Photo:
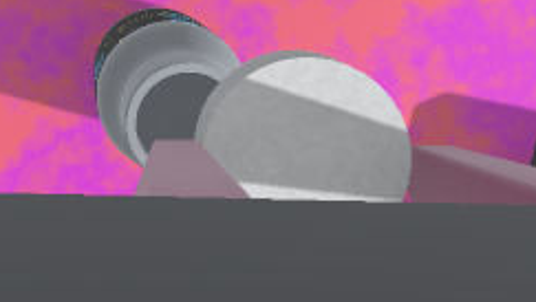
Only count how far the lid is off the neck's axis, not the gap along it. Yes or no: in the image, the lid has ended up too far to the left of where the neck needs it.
No

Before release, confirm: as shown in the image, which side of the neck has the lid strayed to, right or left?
Right

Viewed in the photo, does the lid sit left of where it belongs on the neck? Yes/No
No
